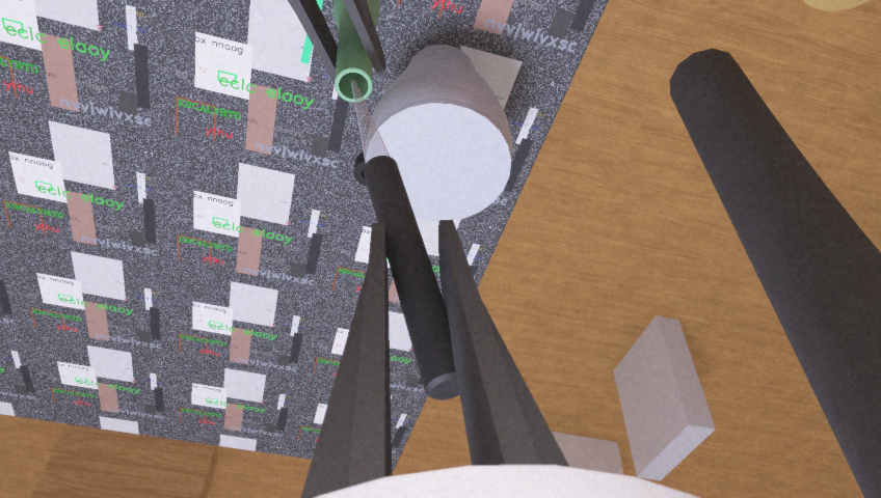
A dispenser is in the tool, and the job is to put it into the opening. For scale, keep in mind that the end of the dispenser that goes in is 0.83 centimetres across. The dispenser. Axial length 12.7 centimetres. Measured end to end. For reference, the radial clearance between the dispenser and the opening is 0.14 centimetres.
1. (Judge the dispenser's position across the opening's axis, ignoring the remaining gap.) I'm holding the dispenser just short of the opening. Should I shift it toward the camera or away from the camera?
I should shift it away from the camera.
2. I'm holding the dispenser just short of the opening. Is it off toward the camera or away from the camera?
It's off toward the camera.
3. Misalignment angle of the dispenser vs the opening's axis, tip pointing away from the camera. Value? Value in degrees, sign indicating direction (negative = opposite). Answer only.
-4
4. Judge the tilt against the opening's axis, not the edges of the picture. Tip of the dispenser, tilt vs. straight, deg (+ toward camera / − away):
4°
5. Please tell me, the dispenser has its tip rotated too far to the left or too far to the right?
Too far to the left.
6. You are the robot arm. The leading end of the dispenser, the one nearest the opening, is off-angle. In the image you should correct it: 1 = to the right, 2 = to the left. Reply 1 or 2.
1
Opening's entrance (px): [353, 85]
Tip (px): [353, 82]
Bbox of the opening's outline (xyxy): [338, 72, 368, 99]
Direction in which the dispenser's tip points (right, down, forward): [-0.26, -0.71, 0.66]
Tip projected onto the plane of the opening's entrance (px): [354, 64]
